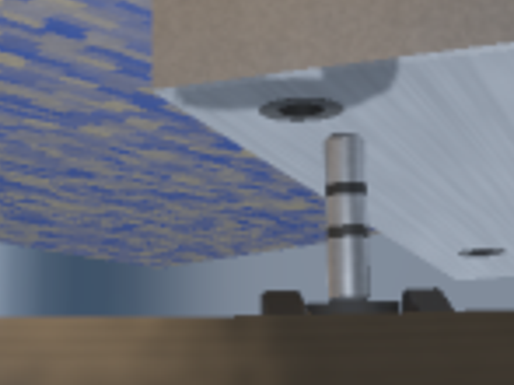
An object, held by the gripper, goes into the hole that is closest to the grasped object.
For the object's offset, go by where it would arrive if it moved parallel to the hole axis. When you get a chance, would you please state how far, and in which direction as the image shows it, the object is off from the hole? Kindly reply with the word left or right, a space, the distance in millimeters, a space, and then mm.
right 4 mm
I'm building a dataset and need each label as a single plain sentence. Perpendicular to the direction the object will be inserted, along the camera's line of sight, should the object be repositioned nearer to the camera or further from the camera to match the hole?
It should be repositioned further from the camera.
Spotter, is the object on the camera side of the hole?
Yes
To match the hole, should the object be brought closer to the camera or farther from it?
Farther
